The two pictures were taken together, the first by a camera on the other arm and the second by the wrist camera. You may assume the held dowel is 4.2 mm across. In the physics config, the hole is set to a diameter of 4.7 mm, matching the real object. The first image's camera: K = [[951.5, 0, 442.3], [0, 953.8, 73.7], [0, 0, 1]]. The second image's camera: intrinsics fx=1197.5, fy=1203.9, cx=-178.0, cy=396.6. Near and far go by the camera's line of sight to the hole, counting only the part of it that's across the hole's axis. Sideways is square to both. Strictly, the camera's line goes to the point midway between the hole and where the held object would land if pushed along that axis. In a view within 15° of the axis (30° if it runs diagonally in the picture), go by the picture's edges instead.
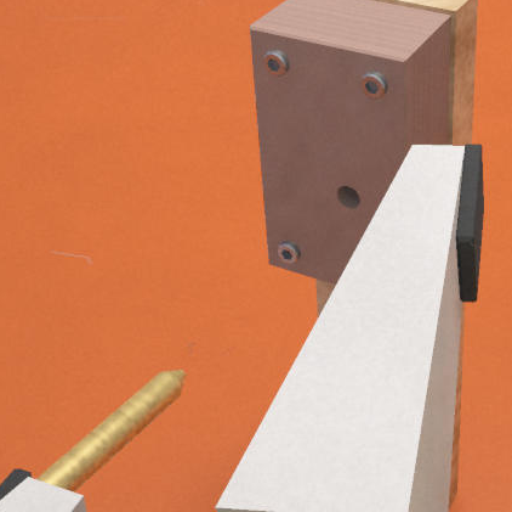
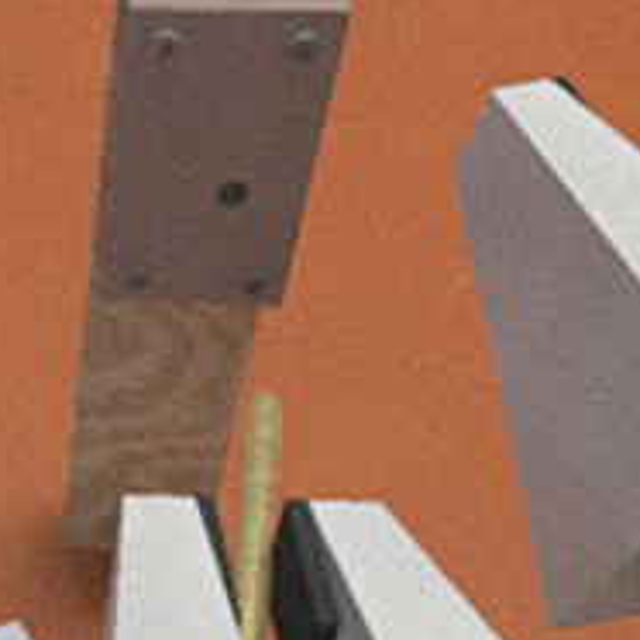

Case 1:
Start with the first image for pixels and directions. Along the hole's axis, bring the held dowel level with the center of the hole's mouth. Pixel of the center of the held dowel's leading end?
[348, 186]
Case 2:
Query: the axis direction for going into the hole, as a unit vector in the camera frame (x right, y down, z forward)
[0.39, -0.43, 0.82]
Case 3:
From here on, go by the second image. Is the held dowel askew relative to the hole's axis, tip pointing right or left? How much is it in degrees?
8° right
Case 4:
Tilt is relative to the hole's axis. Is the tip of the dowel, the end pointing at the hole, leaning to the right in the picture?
Yes
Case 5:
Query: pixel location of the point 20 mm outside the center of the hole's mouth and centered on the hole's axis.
[242, 272]
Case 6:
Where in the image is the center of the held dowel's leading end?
[265, 394]
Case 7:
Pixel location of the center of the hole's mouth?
[232, 194]
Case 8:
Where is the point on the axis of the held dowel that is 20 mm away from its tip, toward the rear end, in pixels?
[255, 512]
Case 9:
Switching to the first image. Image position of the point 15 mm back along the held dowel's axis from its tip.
[95, 450]
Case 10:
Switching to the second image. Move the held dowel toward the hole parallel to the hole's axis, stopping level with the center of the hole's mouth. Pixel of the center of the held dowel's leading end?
[235, 180]
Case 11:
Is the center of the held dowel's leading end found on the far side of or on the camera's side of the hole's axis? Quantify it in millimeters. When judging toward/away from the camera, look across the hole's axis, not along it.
2.2 mm to the camera's side
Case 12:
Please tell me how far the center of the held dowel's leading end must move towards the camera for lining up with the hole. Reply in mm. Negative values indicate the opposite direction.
-2.2
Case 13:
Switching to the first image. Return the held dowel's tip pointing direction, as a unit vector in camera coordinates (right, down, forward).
[0.51, -0.40, 0.76]
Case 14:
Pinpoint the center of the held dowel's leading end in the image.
[182, 373]
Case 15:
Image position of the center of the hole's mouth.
[348, 197]
